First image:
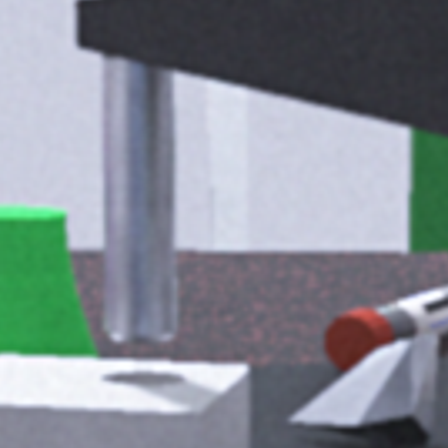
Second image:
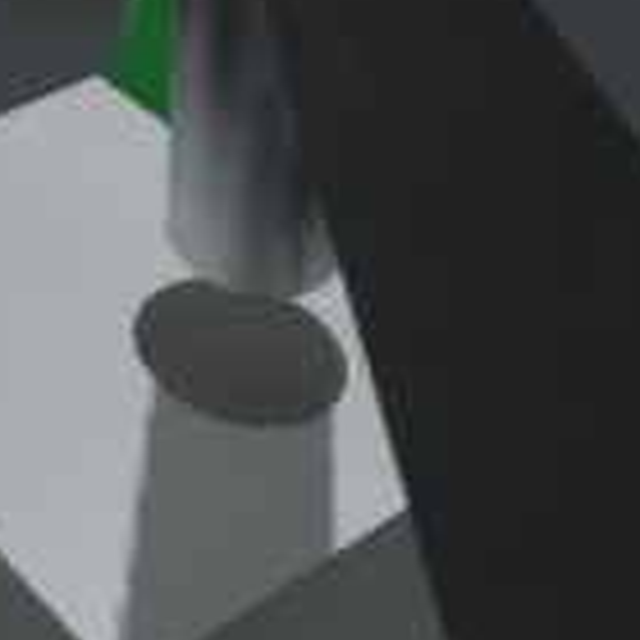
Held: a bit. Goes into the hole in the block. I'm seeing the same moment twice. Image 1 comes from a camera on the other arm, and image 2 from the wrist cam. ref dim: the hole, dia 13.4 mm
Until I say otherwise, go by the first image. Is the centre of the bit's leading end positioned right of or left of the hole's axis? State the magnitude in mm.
left, 0.2 mm
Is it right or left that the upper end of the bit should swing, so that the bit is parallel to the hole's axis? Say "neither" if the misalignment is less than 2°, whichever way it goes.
neither
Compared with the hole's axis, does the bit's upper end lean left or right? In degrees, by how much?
0°
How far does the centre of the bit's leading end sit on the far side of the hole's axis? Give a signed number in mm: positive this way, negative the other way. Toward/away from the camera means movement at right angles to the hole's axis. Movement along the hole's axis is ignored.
1.3
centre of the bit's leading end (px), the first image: [141, 337]
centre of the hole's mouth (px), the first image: [143, 377]
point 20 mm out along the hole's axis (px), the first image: [141, 246]
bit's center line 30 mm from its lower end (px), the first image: [138, 137]
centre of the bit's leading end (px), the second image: [250, 254]
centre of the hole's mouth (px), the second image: [238, 348]
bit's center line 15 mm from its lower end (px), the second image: [261, 43]
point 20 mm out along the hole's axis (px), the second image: [253, 67]
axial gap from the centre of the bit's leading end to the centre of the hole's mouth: 6.0 mm
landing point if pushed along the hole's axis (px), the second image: [245, 336]
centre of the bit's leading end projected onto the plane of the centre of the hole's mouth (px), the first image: [142, 376]
